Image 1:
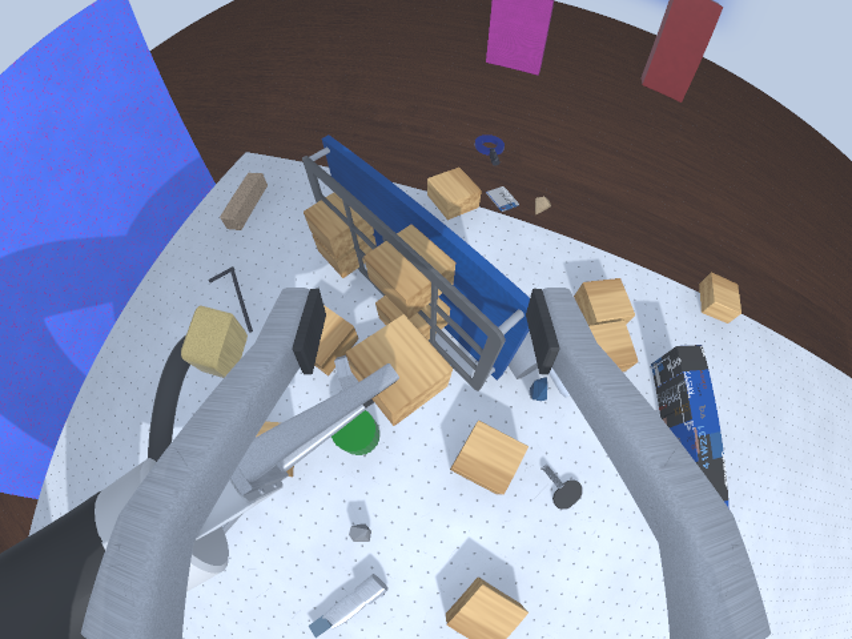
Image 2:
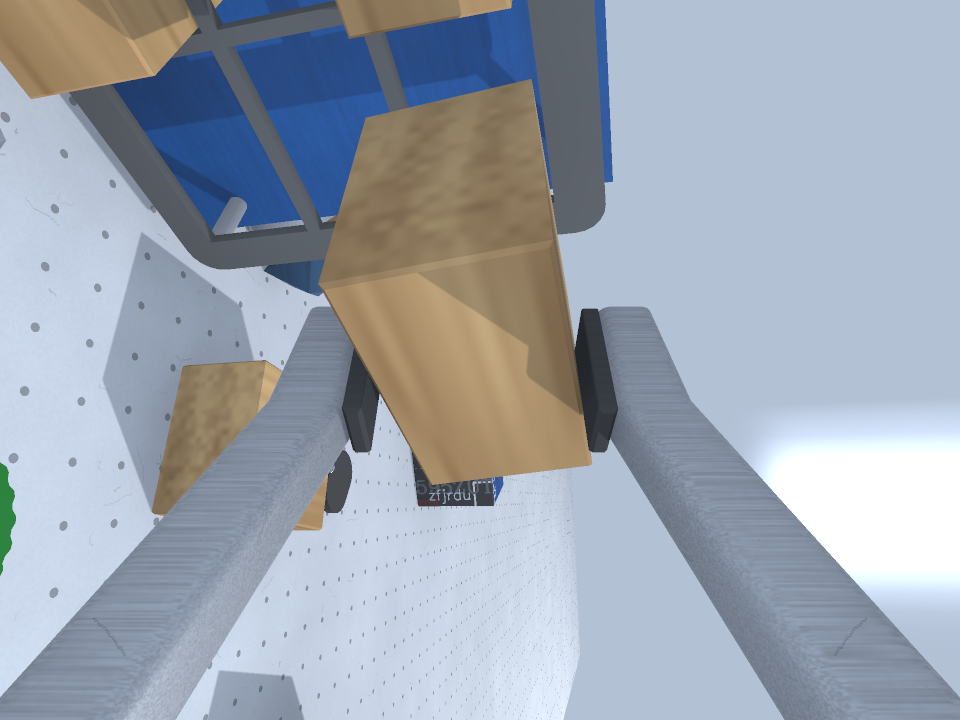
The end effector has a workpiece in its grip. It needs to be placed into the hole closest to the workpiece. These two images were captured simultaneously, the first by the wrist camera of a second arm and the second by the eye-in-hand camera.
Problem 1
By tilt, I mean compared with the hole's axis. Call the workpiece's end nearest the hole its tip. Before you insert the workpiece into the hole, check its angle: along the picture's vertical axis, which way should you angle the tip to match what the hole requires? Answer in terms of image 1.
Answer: Up
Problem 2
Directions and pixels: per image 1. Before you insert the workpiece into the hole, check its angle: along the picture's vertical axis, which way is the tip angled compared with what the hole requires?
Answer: Down
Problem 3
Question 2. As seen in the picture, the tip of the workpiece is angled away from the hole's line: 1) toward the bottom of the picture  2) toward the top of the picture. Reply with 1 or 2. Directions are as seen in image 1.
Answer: 1
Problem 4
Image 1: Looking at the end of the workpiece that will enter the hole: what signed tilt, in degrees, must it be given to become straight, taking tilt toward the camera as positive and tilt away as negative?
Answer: 5°
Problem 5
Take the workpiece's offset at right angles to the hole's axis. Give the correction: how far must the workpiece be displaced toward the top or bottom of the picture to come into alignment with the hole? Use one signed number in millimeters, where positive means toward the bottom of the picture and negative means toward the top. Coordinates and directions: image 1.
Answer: -1.5 mm
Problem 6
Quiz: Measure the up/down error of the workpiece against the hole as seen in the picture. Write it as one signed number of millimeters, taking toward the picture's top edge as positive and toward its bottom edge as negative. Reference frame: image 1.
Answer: -1.5 mm
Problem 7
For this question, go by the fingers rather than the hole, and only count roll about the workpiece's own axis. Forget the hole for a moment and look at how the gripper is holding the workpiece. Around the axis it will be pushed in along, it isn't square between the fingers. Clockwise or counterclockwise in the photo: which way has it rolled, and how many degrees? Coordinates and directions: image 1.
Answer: counterclockwise, 13 degrees
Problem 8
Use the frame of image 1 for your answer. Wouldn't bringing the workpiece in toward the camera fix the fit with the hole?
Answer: No
